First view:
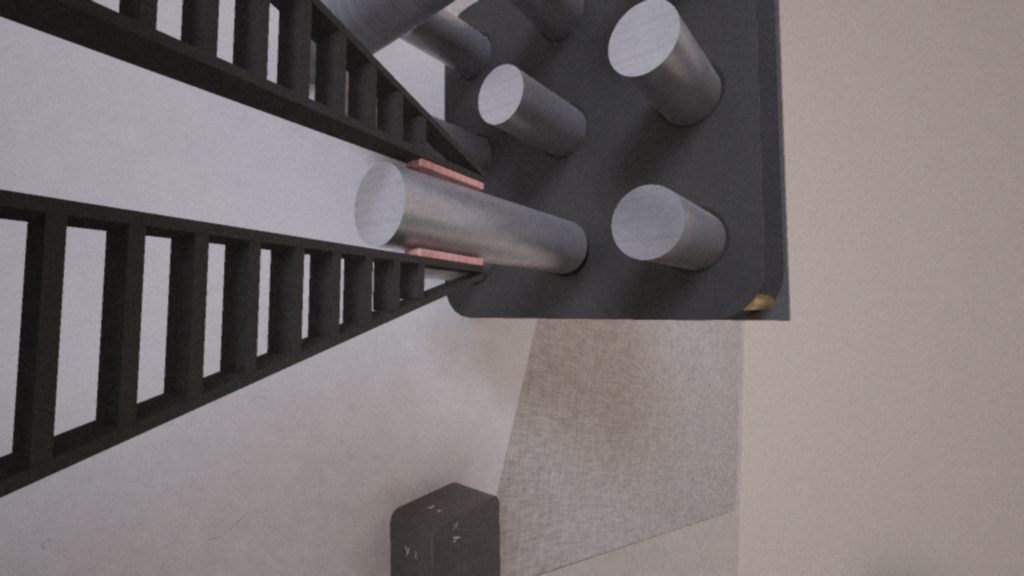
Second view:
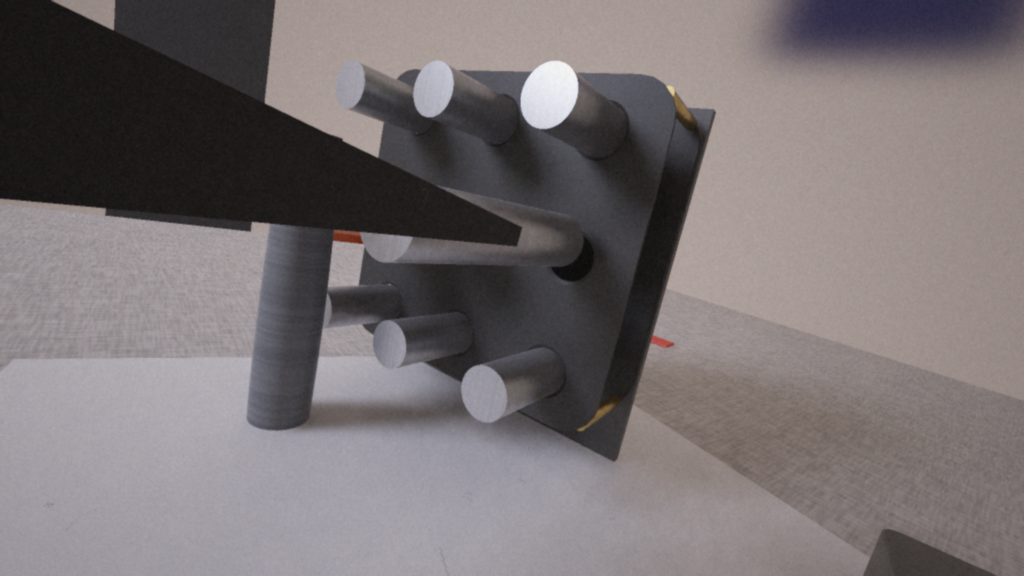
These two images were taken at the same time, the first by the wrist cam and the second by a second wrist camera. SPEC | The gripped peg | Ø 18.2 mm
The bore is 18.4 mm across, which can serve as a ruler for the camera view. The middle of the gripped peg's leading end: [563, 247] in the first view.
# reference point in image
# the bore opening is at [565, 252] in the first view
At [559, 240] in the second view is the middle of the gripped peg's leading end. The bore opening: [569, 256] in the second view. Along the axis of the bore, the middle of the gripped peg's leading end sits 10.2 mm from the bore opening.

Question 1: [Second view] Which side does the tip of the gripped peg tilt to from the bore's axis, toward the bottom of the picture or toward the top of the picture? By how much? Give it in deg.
0.1 degrees down
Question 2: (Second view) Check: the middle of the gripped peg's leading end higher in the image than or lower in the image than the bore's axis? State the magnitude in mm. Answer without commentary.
5.5 mm higher
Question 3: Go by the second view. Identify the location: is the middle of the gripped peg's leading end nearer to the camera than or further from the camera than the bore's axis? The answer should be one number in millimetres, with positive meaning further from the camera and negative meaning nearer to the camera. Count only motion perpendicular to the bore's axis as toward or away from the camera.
-0.5
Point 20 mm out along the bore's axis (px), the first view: [534, 246]
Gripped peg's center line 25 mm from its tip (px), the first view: [519, 237]
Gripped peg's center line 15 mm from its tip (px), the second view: [536, 237]
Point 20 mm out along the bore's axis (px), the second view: [542, 255]
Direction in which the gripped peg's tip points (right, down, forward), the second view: [0.58, -0.03, 0.82]
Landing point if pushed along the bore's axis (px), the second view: [572, 242]
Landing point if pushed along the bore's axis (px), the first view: [578, 250]
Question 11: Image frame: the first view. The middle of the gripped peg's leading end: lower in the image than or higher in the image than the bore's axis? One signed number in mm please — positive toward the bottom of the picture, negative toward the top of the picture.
-1.6
